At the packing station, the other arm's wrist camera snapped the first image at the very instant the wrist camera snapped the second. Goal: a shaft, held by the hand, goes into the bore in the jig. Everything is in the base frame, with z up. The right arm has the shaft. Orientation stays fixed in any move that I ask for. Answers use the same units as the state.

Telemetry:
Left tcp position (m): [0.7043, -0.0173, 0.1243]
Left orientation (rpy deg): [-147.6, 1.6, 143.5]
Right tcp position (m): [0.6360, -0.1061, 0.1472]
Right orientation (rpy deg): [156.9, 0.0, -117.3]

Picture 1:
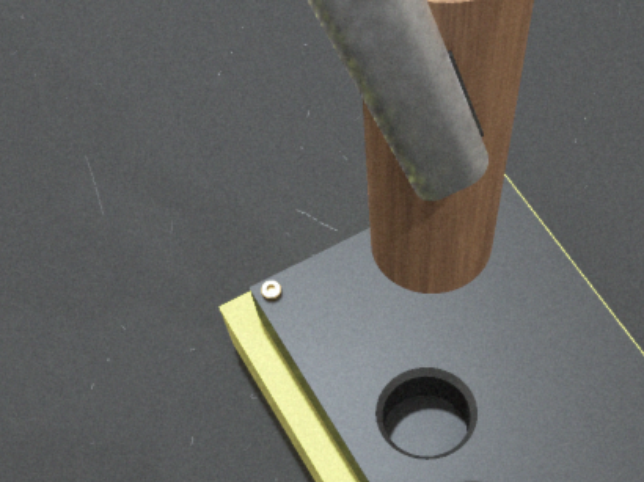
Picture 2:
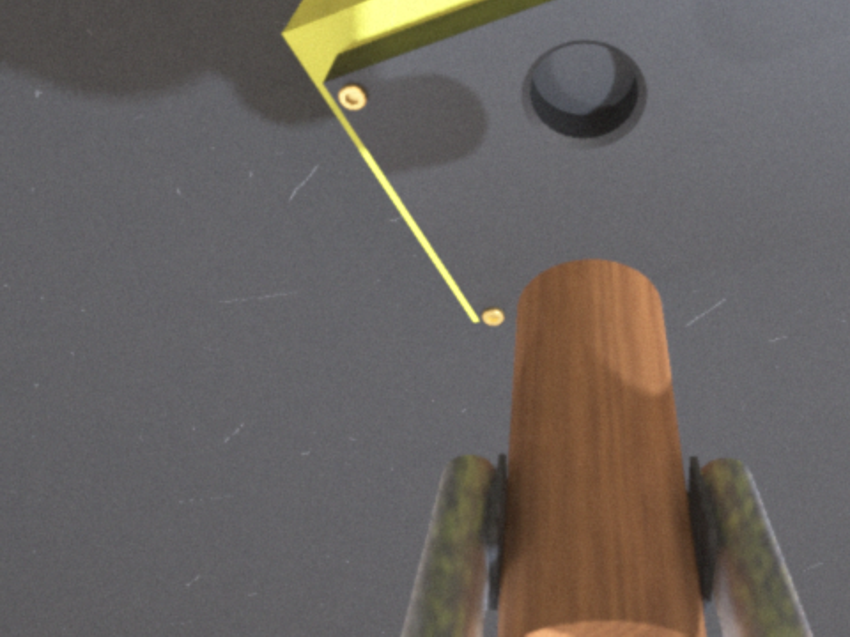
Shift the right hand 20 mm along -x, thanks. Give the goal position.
[0.6160, -0.1061, 0.1472]

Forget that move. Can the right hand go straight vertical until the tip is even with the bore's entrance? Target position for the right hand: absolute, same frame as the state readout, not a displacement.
[0.6360, -0.1061, 0.0727]
